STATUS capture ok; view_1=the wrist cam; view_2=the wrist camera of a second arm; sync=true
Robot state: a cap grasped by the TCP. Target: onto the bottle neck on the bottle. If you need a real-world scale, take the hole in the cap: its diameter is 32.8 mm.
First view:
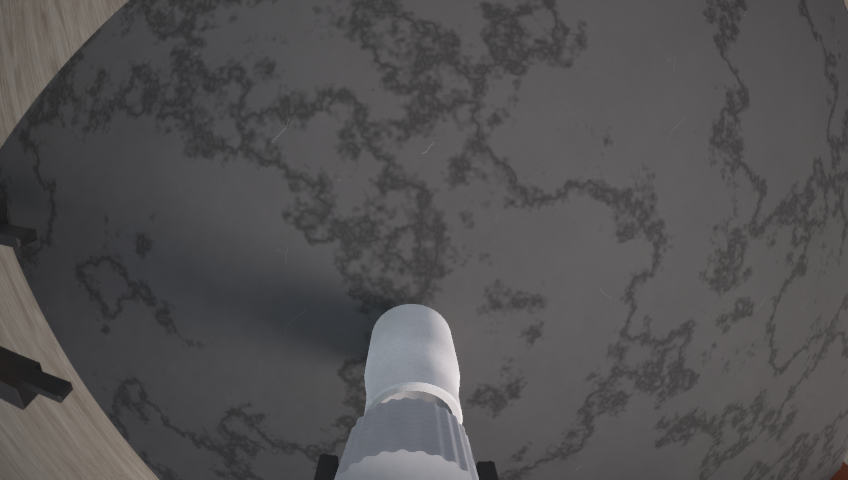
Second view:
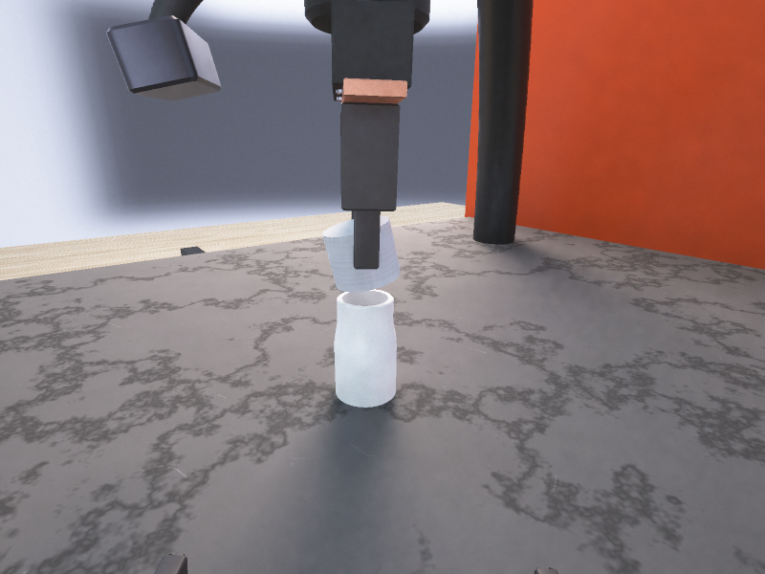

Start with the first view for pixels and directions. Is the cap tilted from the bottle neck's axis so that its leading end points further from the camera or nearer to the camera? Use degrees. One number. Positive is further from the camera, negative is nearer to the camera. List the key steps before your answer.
If it were straight, the cap would be seen about 43° from end-on
It's seen about 30° from end-on
Its rear end leans 43 - 30 = 13° nearer to the camera, so its leading end points further from the camera
=> 13

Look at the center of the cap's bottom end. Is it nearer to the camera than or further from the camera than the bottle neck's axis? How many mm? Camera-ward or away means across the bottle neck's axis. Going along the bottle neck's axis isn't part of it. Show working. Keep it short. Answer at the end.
The first view: leading end at (408, 451), bottle neck at (413, 423)
The second view: leading end at (368, 278), bottle neck at (365, 297)
Let g be the gap along the axis, d the offset away from the first view's camera, and s the offset to the right in the first view
s ≈ -1.6 mm
In the first view it looks 8.8 mm out along the axis: 0.63 g + 0.78 d + 0.01 s = 8.8
In the second view it looks 10.6 mm out along the axis: 0.94 g + 0.04 d + 0.34 s = 10.6
Solving: g = 11.8 mm, d = 1.8 mm
=> further, 1.8 mm
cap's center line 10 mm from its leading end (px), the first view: (407, 468)
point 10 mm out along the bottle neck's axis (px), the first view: (413, 443)
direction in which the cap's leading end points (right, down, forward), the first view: [-0.01, 0.01, 1.00]
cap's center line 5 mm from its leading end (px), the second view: (366, 270)
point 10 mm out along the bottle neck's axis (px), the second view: (365, 280)
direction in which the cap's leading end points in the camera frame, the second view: [0.21, 0.91, 0.36]
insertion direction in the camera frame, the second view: [-0.01, 0.95, 0.32]
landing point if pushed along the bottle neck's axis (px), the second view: (368, 298)
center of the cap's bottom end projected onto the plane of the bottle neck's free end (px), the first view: (408, 427)

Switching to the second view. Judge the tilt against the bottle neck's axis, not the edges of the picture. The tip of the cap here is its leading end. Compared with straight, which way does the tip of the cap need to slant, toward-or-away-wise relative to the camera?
Toward the camera

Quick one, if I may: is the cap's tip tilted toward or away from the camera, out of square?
Away
